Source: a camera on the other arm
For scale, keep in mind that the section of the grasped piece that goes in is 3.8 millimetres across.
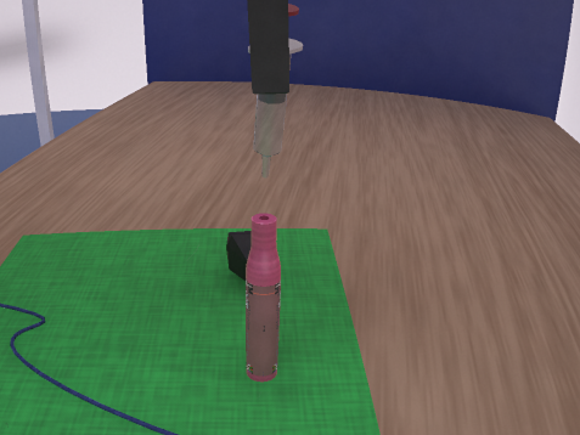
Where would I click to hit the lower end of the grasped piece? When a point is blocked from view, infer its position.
(265,175)
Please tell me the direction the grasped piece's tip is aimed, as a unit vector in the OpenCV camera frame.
[-0.04, 0.63, 0.77]
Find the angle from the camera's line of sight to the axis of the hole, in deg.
65°
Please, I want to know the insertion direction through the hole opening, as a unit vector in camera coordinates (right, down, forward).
[0.01, 0.79, 0.61]
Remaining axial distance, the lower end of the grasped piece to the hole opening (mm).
19.4 mm
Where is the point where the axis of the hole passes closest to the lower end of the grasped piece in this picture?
(264,175)
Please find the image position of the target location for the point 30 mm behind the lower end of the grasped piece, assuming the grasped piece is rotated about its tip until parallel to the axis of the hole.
(265,105)
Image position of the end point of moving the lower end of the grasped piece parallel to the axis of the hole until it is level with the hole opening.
(264,217)
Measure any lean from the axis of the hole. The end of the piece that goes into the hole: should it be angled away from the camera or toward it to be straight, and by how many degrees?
Toward the camera, 13°
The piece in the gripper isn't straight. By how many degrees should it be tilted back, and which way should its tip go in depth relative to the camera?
13°, tip toward the camera
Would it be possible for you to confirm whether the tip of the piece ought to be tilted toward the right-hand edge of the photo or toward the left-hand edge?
It ought to be tilted toward the right-hand edge.
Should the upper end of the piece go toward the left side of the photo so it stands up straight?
Yes
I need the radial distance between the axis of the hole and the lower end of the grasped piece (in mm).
0.2 mm
